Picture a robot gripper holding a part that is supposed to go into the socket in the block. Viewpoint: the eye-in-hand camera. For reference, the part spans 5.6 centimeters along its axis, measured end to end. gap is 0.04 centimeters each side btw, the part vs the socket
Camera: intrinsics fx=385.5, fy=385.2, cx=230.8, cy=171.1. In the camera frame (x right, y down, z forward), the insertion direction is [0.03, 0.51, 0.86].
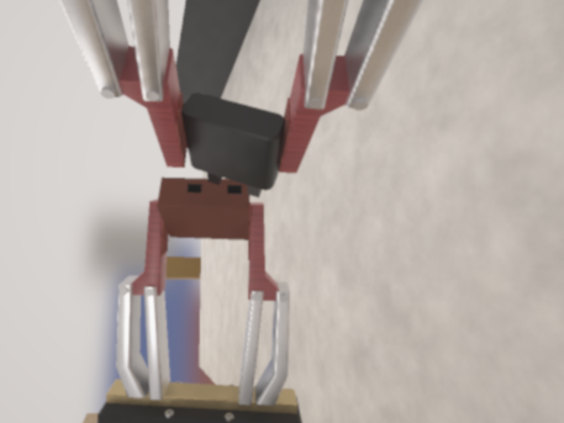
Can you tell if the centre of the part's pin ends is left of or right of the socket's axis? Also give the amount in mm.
Right, 10.8 mm
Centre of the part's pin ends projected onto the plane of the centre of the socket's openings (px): (234, 195)
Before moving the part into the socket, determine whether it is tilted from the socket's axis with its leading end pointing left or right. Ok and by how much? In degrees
0°
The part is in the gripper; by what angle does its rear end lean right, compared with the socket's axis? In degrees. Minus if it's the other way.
0
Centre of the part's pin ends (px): (234, 187)
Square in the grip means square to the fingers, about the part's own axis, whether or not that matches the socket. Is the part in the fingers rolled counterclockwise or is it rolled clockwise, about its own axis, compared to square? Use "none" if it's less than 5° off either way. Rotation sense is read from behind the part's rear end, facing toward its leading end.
Clockwise
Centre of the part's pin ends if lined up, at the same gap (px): (213, 180)
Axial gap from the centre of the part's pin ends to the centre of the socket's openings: 9.0 mm
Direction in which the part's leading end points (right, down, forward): [0.03, 0.56, 0.83]
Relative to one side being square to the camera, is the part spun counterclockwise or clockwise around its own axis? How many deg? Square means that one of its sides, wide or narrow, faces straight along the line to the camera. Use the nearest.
Clockwise, 23°
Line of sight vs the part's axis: 31°
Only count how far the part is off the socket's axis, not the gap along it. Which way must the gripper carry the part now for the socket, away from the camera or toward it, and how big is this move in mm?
Away from the camera, 5.0 mm.
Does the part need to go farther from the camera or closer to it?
Farther from the camera, by 5.0 mm.
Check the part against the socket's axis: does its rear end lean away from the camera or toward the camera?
Away
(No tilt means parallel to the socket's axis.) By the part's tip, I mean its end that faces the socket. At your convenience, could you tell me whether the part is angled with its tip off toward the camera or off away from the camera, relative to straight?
Toward
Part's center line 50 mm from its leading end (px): (232, 124)
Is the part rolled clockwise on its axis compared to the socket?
Yes
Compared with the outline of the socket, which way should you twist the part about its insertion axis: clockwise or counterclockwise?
Twist it counterclockwise.
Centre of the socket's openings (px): (214, 188)
